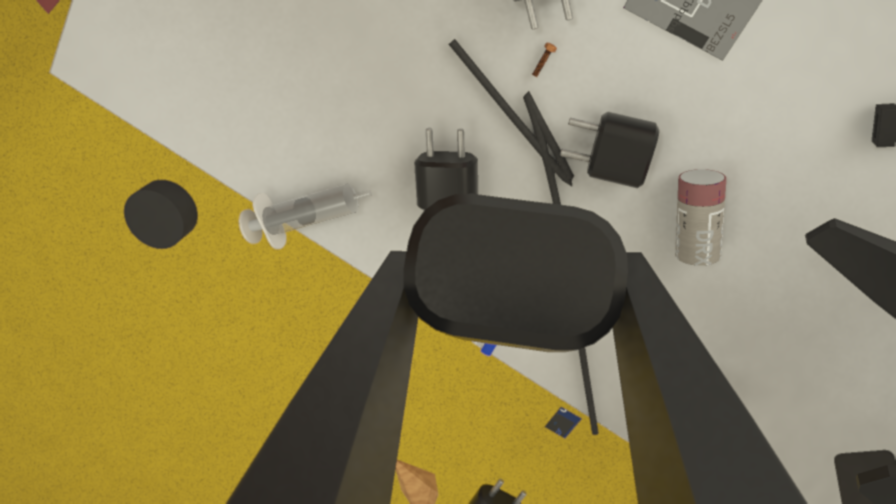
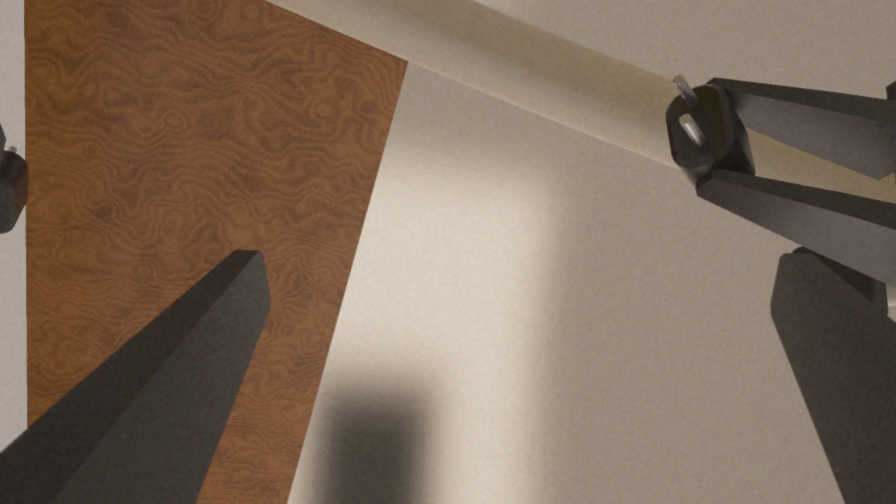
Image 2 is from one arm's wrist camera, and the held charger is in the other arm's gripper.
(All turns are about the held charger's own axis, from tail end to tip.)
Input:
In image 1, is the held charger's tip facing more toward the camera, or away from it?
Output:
away

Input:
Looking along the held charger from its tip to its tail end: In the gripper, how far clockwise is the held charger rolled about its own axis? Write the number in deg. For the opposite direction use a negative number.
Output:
-7

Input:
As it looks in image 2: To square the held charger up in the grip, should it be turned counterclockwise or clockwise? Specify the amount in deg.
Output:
7° clockwise

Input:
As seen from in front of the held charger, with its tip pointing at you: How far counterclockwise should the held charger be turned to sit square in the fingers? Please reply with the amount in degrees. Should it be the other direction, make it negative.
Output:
-7

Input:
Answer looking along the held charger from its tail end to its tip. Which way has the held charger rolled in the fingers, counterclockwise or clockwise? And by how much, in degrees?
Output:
7° clockwise
